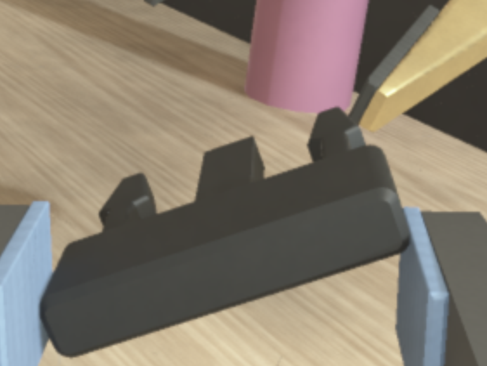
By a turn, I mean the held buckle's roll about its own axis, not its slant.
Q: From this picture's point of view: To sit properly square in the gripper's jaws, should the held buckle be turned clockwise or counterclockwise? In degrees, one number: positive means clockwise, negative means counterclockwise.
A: +20.2
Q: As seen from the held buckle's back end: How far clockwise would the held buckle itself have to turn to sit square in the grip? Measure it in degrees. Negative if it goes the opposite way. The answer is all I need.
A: +20.2
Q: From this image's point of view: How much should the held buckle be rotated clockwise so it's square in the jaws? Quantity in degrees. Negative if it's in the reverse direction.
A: +20.2
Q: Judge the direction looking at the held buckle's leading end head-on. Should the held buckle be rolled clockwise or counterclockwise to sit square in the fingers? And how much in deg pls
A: 20.2 deg counterclockwise
